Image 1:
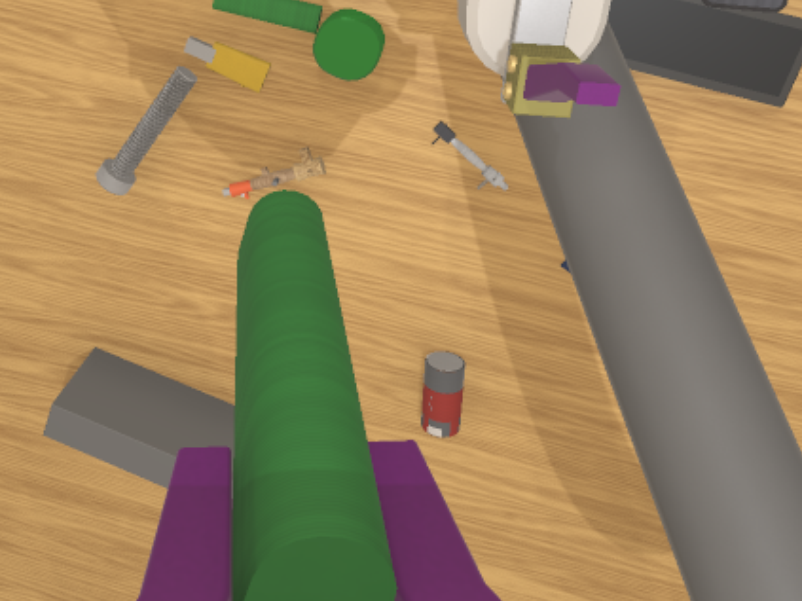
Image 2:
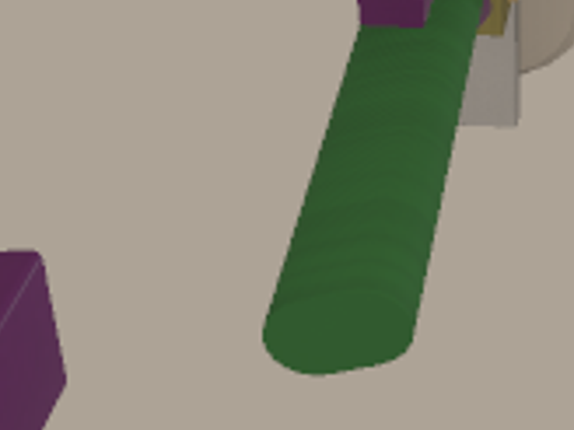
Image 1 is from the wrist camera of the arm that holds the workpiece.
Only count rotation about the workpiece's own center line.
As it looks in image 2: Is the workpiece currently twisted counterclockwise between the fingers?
yes
